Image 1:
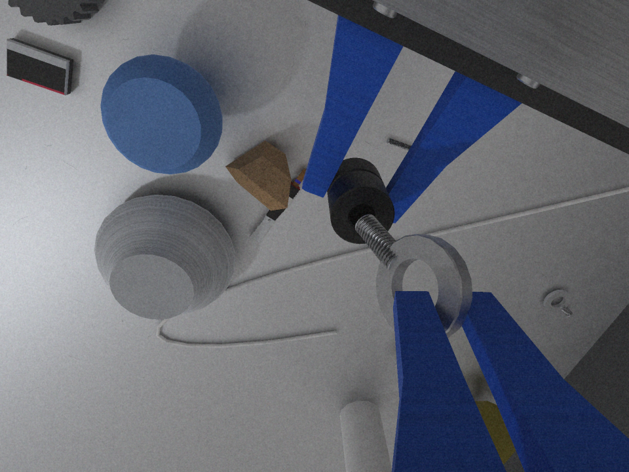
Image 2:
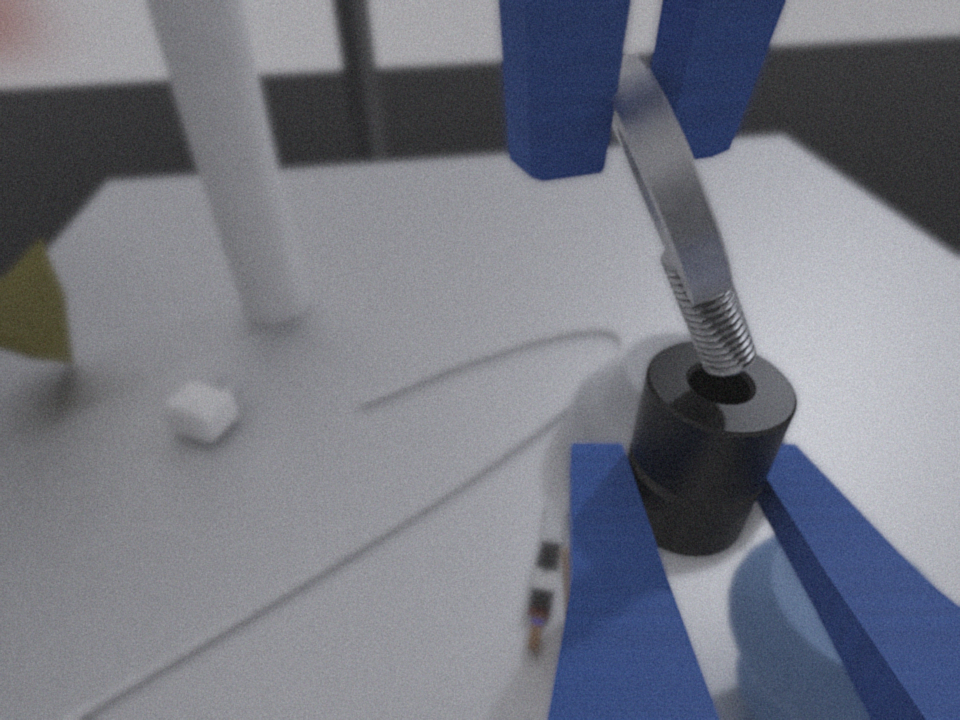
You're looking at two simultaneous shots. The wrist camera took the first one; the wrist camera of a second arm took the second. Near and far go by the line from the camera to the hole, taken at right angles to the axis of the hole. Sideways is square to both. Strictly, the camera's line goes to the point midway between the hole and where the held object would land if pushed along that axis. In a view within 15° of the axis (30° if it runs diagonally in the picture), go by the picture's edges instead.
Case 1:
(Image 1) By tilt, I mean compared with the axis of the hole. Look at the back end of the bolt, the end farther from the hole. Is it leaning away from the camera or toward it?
Away

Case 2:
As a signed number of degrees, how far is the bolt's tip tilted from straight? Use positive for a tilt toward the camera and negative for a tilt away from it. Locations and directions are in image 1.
+21.8°

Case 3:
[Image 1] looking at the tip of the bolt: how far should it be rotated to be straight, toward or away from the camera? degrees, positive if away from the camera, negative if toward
+21.8°

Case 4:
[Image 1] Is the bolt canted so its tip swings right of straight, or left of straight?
Left

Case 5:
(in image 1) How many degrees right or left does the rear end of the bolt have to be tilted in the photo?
19.3° left.
